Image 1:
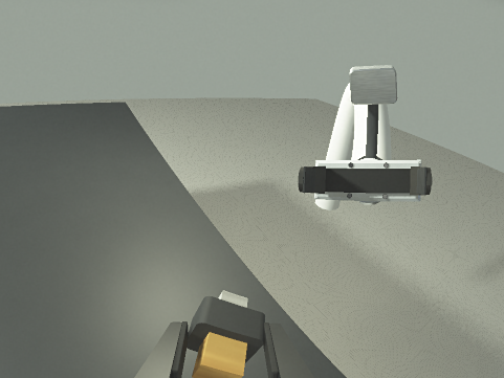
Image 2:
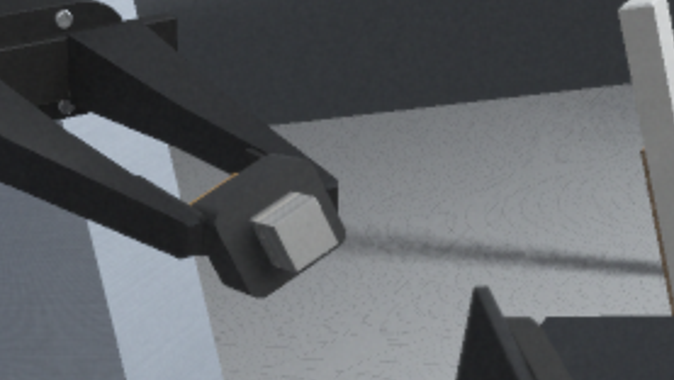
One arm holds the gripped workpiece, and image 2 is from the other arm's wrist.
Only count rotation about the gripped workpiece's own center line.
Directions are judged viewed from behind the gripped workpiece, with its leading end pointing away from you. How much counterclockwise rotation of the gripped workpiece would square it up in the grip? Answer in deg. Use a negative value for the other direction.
+20
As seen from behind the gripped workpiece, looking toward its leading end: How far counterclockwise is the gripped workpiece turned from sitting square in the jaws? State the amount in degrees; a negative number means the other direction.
-20
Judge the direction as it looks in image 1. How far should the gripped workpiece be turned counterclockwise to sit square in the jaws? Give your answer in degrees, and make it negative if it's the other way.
+20
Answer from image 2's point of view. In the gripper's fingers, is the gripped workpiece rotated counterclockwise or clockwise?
counterclockwise
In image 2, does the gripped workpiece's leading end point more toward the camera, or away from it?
toward
